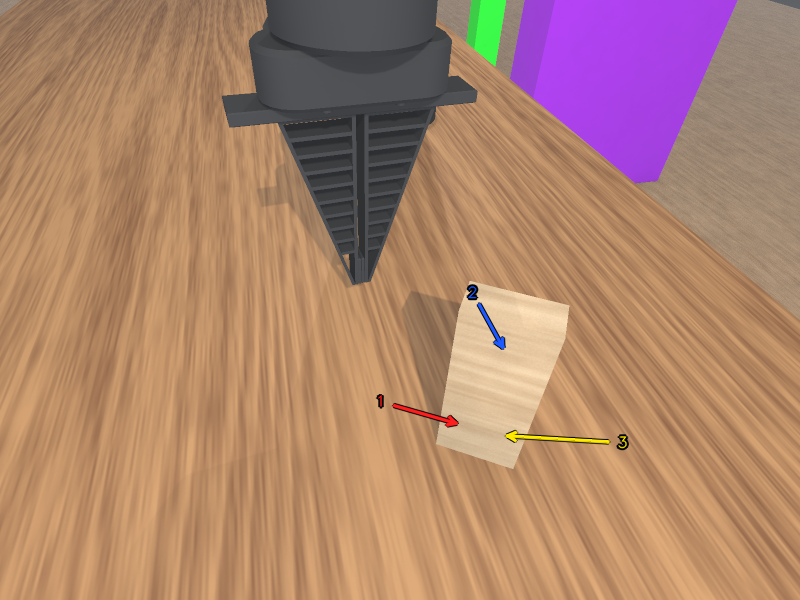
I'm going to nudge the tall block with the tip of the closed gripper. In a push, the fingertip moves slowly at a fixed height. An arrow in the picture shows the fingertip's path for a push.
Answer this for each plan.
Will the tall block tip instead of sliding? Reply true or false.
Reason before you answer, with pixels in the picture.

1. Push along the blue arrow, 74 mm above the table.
Center of mass: (493, 384)
Path: (479, 304) to (502, 347)
The push is 74 mm up, and the edge of the base is 11 mm past the center of mass.
Tipping takes table friction over about 0.1, and most tables have more.
Answer: true
